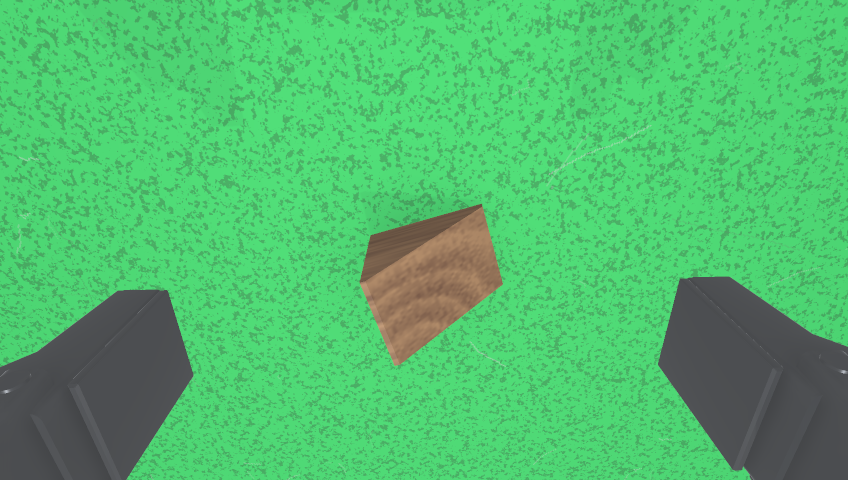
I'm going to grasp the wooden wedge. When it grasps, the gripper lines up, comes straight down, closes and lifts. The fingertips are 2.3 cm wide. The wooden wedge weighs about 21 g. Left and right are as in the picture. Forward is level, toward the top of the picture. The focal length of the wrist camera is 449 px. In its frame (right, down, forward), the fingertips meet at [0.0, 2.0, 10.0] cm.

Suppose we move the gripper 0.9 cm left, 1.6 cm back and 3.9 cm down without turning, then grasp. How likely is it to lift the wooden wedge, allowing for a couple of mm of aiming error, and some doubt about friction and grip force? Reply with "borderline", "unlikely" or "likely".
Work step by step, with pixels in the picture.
Open fingertips: [224, 300] and [565, 292]
Their height above the table: 4.3 cm
Way in: clear.
Between the pads: nothing. They close 0.6 cm short of it.
Answer: unlikely

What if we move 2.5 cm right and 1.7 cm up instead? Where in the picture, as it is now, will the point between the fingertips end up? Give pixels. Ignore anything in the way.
[557, 383]

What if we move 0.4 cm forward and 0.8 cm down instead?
[424, 294]

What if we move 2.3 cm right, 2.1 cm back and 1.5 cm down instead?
[509, 357]

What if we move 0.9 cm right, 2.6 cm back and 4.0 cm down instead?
[450, 321]

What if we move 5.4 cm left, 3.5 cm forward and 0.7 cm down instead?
[155, 165]

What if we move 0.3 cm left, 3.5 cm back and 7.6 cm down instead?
[415, 286]

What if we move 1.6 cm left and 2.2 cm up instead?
[337, 401]
